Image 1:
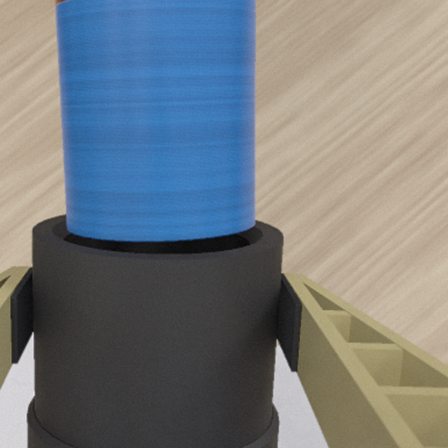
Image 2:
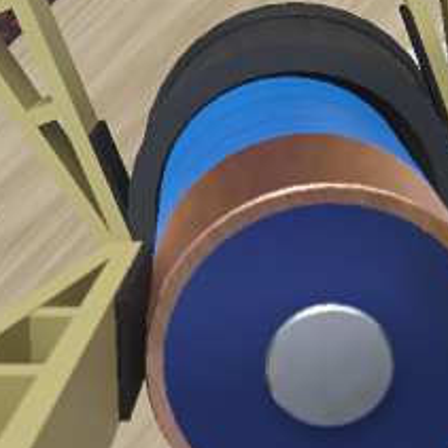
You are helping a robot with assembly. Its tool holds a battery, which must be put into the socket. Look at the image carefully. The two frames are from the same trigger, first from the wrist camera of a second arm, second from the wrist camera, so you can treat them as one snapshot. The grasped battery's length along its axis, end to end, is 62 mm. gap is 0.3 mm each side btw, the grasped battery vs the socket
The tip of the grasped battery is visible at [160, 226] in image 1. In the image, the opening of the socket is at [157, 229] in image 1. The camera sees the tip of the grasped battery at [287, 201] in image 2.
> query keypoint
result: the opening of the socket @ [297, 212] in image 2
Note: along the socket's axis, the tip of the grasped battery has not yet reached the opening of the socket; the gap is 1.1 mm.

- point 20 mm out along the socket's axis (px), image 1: [160, 116]
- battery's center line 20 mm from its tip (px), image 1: [157, 110]
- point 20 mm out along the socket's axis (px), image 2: [298, 251]
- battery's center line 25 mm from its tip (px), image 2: [301, 253]
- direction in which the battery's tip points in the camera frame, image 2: [-0.08, -0.27, 0.96]
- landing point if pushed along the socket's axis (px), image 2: [287, 199]
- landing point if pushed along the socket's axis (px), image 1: [160, 232]
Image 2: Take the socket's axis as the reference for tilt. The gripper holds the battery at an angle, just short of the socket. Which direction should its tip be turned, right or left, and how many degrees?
Right, 4 degrees
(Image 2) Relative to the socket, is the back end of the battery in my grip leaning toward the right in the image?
Yes
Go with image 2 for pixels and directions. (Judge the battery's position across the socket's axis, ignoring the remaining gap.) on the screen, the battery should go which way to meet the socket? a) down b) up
a
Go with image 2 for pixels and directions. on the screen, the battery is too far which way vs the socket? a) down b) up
b
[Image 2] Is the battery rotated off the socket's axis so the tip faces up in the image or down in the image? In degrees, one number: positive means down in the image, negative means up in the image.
-1
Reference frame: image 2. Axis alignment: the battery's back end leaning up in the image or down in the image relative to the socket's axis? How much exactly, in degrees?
1 degree down
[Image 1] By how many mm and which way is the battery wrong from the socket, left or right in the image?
0.6 mm right
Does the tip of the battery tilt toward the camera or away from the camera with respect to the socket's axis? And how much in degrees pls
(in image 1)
2 degrees toward
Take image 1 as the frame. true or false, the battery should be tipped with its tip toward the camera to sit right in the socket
false
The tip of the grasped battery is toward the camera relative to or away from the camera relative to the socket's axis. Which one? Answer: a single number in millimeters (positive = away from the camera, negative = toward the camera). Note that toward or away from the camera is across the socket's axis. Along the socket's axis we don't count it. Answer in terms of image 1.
-2.1
